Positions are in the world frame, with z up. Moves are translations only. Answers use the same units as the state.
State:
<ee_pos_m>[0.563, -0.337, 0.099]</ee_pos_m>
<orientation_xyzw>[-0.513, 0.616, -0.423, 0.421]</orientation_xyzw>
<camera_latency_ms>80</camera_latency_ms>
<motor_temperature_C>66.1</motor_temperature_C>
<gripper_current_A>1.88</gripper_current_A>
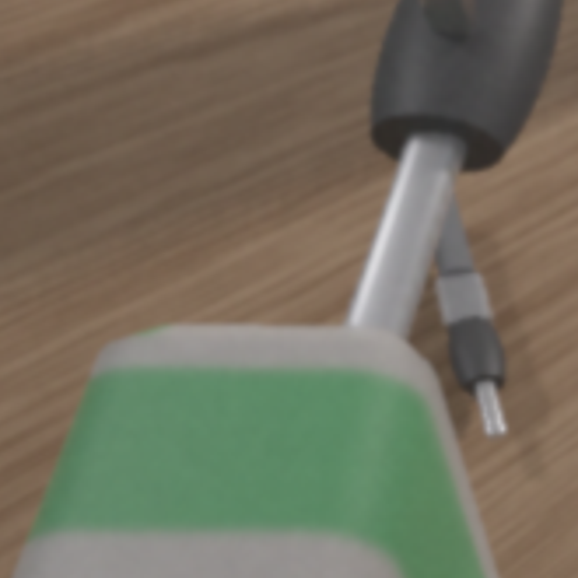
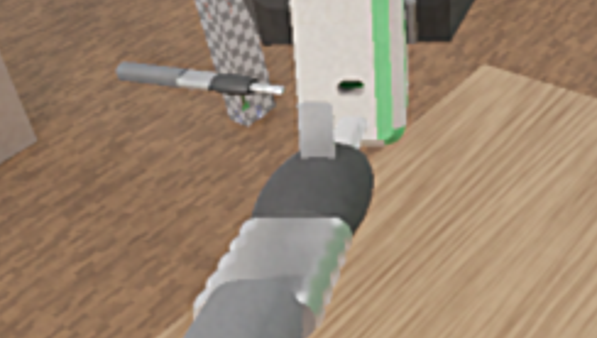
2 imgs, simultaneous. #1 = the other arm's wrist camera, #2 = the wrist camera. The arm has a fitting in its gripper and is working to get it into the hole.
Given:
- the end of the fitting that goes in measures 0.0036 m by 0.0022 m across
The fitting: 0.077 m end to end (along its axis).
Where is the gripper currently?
[0.563, -0.337, 0.099]
